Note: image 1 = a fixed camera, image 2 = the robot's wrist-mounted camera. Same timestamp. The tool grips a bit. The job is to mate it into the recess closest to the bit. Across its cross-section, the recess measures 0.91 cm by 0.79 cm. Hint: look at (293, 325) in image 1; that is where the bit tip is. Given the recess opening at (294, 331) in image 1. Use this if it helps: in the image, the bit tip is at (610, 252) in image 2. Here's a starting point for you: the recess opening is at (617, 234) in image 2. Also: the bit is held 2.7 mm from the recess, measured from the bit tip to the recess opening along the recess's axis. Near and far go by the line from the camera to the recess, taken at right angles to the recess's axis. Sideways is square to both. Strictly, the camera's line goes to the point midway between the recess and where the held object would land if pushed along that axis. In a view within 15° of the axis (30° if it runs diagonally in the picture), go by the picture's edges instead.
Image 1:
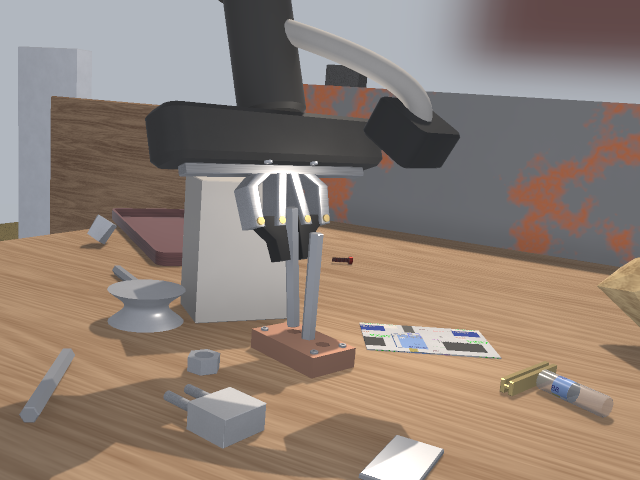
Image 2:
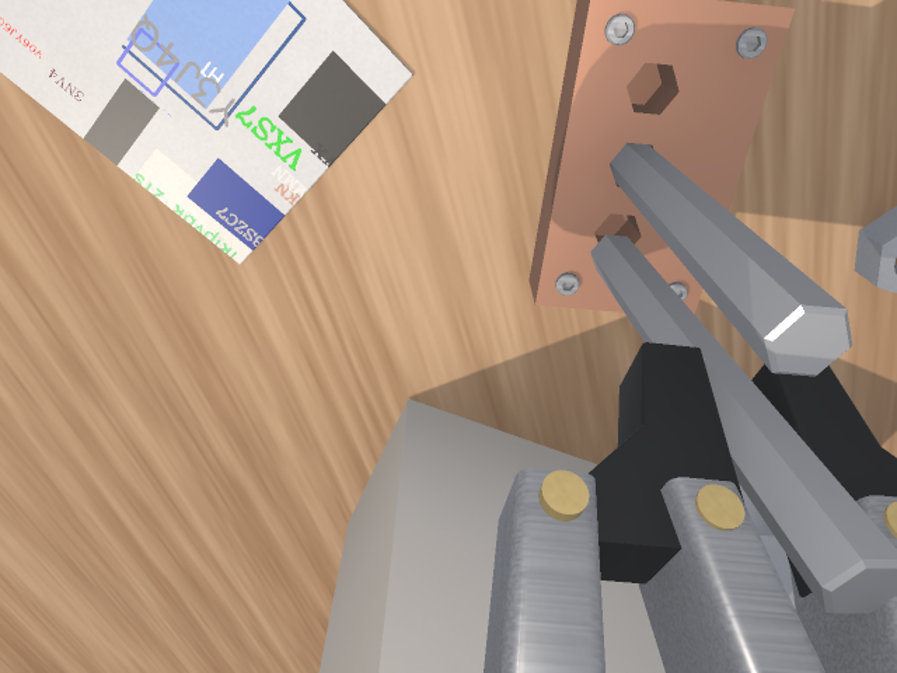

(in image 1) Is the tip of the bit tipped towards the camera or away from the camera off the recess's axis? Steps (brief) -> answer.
If it were straight, the bit would be seen about 72° from end-on
It's seen about 70° from end-on
Its back end leans 72 - 70 = 2° towards the camera, so its tip points away from the camera
=> Away
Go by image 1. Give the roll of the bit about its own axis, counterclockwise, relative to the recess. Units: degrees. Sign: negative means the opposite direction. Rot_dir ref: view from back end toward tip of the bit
-1
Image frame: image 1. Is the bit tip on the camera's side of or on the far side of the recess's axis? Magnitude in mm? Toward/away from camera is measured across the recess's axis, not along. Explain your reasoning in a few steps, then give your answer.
Image 1: tip at (293, 325), recess at (294, 331)
Image 2: tip at (610, 252), recess at (617, 234)
Let g be the gap along the axis, d the offset away from image 1's camera, and s the offset to the right in image 1
s ≈ -0.7 mm
In image 1 it looks 3.5 mm out along the axis: 0.95 g + 0.32 d = 3.5
In image 2 it looks -2.8 mm across the axis (right is positive): -0.99 d - 0.12 s = -2.8
Solving: g = 2.7 mm, d = 2.9 mm
=> 2.9 mm to the far side
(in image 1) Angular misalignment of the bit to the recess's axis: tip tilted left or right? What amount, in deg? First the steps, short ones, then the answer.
Tip at (293, 325)
50 mm back along its center line: (291, 245)
If it were straight, that would be at (299, 245)
The difference has a component of 7.6 px left
At about 1.68 px/mm, that's 7.6 / 1.68 = 4.5 mm
Its back end leans asin(4.5 / 50) = 5° that way, so its tip points right
=> 5 deg right
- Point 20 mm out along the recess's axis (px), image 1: (296, 299)
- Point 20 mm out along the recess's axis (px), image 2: (646, 278)
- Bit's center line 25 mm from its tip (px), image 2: (661, 318)
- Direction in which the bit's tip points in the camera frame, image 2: [-0.09, -0.53, 0.85]
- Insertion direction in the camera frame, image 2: [0.01, -0.50, 0.87]
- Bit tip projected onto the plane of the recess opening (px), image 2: (607, 247)
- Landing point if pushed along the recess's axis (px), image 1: (292, 329)
